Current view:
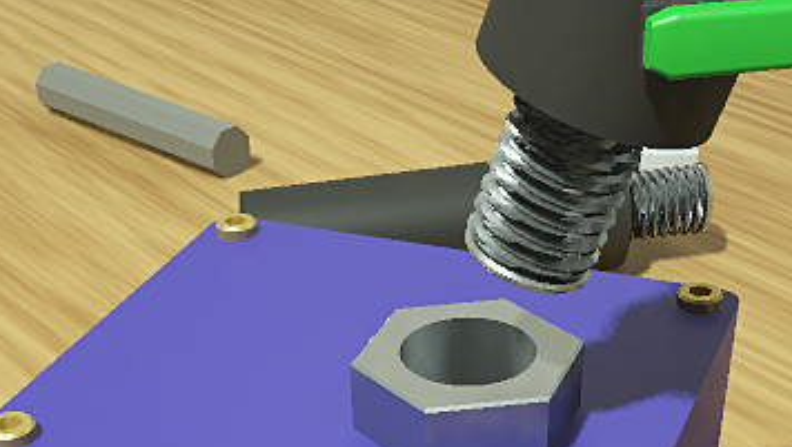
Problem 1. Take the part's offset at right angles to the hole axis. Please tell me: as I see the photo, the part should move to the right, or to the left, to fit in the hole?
To the left

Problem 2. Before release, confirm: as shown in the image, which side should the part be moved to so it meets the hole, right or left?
Left

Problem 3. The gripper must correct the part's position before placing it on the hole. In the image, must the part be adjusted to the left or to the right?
To the left

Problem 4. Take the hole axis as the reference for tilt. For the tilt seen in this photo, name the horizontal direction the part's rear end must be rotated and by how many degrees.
Left, 18.5°

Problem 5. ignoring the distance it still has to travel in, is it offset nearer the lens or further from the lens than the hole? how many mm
nearer the lens, 3 mm

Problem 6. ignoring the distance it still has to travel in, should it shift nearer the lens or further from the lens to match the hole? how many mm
further from the lens, 3 mm

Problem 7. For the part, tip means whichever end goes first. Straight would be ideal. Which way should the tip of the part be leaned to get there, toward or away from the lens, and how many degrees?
Toward the lens, 2.6°
